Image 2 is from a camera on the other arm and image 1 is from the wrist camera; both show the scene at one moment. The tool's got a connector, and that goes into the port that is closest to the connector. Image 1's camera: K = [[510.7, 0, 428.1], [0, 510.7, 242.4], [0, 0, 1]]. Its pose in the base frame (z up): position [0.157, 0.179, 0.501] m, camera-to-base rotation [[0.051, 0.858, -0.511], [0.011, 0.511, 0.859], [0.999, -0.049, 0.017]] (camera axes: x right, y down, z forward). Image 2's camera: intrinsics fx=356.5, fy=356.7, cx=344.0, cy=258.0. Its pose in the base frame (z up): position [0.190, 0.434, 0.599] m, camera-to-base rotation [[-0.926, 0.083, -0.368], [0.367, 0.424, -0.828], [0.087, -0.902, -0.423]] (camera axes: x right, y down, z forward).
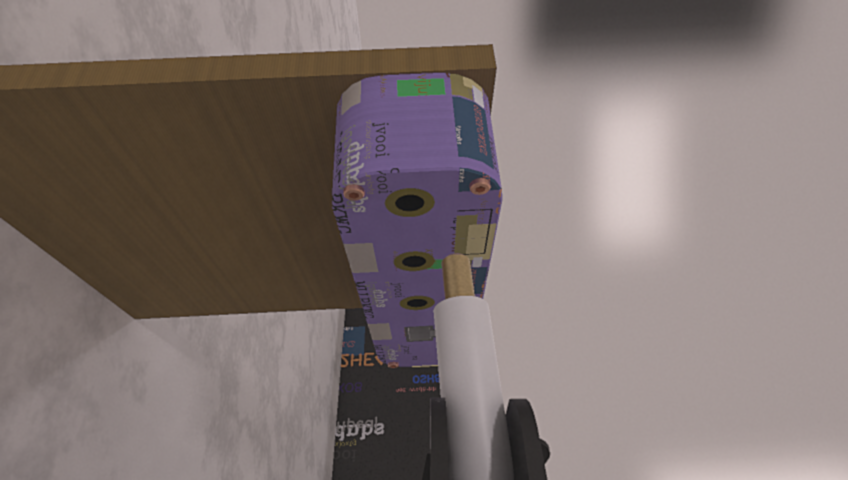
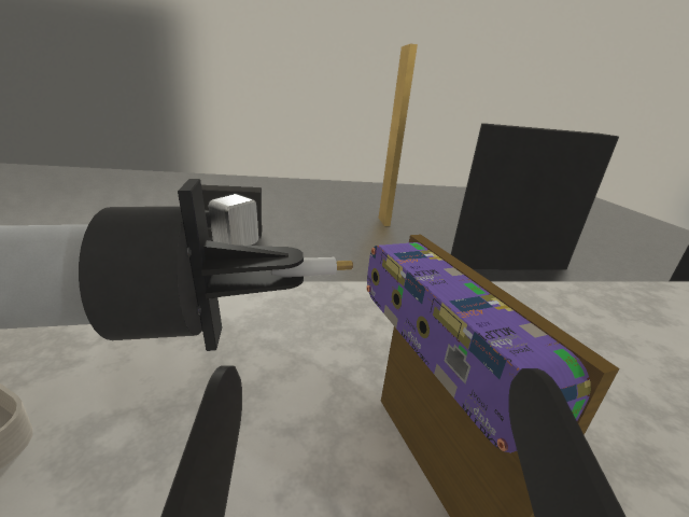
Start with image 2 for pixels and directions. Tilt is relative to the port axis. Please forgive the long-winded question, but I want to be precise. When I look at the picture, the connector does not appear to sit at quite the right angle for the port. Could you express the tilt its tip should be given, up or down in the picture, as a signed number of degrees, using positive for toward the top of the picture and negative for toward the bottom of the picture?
+3°
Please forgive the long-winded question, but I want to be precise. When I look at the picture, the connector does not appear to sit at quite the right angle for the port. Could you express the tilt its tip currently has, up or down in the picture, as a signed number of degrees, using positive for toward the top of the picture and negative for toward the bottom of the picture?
-3°
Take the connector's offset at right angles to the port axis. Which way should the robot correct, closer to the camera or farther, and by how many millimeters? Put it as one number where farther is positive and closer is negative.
+2.2 mm
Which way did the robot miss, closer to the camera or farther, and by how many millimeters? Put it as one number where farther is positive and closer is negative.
-2.2 mm
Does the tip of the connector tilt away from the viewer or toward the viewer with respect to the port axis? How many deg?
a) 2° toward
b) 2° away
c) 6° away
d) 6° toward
a
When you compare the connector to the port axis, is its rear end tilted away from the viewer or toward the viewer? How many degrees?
Away, 2°
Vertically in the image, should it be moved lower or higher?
Lower
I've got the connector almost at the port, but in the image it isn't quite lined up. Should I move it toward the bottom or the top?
bottom
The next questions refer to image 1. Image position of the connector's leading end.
[455, 258]
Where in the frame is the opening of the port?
[409, 203]
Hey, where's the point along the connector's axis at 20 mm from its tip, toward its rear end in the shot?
[466, 355]
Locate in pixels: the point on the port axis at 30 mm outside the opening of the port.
[415, 336]
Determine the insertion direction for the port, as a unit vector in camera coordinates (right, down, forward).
[-0.05, -0.86, 0.51]
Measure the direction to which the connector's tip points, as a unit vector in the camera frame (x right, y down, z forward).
[-0.07, -0.82, 0.56]
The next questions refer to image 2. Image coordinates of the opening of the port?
[375, 276]
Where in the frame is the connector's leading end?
[352, 265]
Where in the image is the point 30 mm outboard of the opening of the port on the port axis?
[328, 282]
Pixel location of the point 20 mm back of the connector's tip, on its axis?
[318, 266]
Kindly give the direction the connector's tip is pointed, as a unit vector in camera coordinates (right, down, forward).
[0.94, -0.04, 0.33]
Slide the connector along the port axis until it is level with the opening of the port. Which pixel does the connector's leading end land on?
[375, 262]
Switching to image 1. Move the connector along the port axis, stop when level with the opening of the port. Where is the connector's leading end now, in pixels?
[449, 195]
